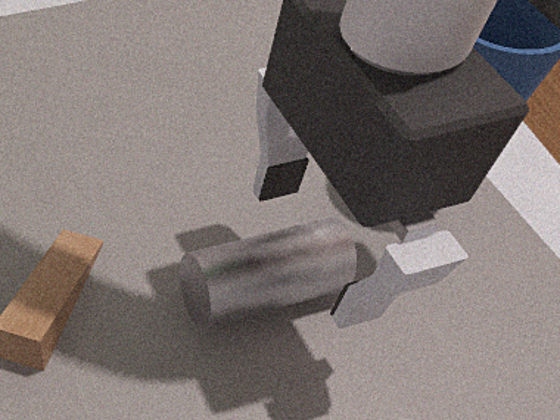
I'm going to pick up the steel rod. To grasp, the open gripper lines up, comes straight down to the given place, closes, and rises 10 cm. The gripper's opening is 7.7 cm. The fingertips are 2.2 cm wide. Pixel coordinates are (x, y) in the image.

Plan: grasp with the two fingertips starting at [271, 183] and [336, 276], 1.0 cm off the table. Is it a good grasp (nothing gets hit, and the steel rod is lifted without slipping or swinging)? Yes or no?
No
